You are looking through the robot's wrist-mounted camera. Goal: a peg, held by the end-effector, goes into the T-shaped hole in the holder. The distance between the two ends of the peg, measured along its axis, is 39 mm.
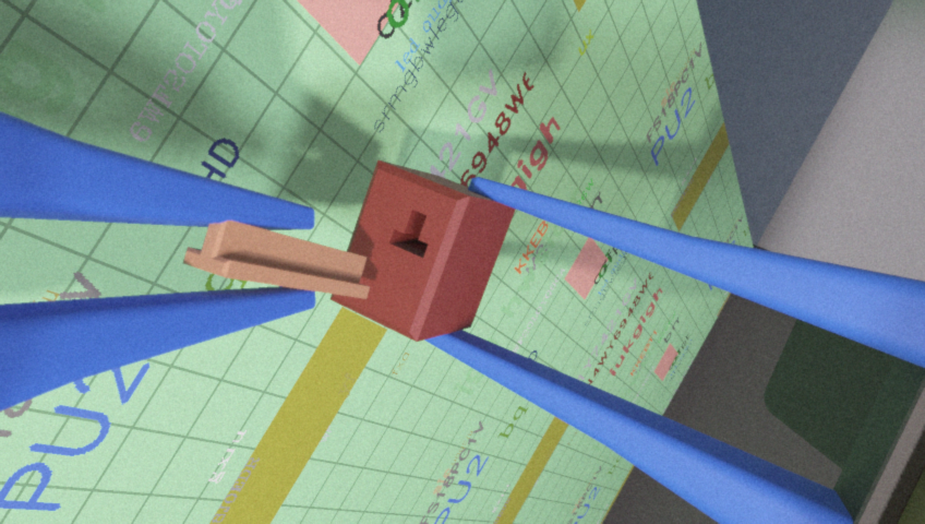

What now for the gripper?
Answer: Tilt the peg's rear end 7 degrees down in the image and 2 degrees farther from the camera, pivoting on its tip. Turn it 7 degrees clockwise, as seen from its rear end. Shift the peg 7.9 mm up in the image and 6.5 mm closer to the camera. Then push it straight in.
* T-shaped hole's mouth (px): [412, 231]
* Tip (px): [356, 274]
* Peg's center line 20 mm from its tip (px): [294, 261]
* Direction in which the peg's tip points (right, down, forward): [0.33, 0.12, 0.94]
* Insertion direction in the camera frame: [0.37, -0.01, 0.93]
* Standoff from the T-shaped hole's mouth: 9.5 mm
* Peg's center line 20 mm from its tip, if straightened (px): [289, 278]
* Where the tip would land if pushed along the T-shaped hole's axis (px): [381, 273]
